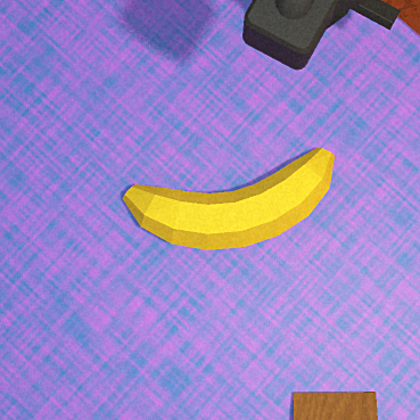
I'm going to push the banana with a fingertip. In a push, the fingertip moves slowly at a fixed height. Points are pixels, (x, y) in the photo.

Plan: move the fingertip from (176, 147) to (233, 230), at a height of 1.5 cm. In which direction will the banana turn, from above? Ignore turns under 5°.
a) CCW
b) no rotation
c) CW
a
